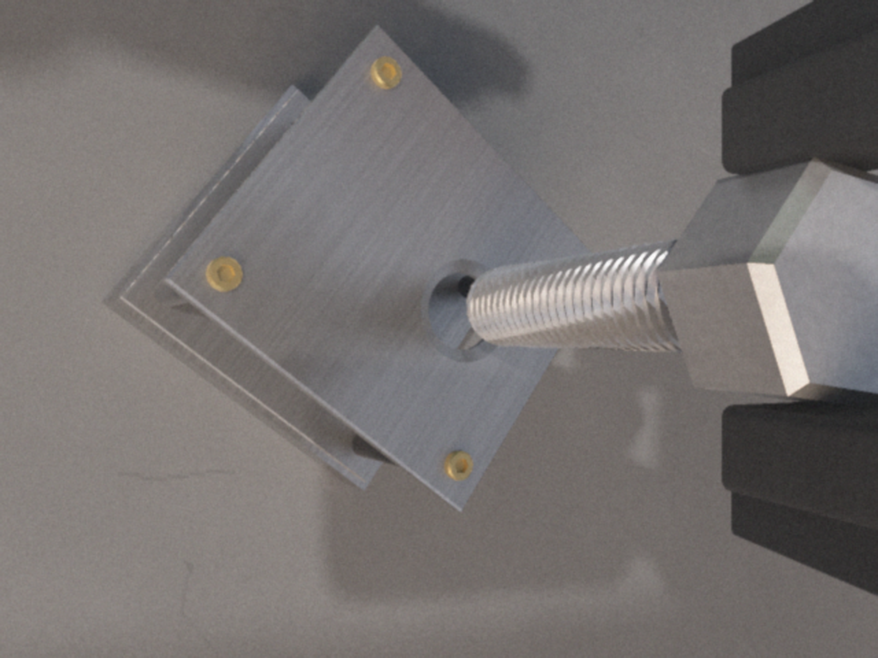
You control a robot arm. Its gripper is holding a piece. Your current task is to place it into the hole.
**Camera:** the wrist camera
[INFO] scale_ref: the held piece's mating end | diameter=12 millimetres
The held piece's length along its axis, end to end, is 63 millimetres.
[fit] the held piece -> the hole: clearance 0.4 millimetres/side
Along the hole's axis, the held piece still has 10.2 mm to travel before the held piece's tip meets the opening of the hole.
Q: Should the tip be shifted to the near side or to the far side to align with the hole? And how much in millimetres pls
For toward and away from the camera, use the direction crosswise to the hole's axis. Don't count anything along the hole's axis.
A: 0 mm
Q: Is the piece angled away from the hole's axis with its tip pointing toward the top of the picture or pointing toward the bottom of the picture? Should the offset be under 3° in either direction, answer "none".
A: none
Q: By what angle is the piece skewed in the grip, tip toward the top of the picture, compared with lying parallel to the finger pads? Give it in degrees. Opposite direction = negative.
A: 0
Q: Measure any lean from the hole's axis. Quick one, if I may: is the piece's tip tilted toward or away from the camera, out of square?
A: Away
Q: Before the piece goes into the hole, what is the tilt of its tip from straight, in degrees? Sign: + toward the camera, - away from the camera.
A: -8°
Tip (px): (500, 306)
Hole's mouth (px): (466, 310)
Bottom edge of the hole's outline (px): (469, 349)
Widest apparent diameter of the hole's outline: 78 px
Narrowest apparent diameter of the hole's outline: 66 px
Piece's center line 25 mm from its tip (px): (593, 301)
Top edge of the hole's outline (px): (462, 271)
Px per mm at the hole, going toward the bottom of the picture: 6.2
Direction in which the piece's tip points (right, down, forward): [-0.38, 0.00, 0.92]
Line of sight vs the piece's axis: 27°
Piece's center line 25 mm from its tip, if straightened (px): (615, 295)
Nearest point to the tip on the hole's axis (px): (502, 307)
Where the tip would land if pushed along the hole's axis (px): (464, 310)
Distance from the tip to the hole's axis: 0 mm
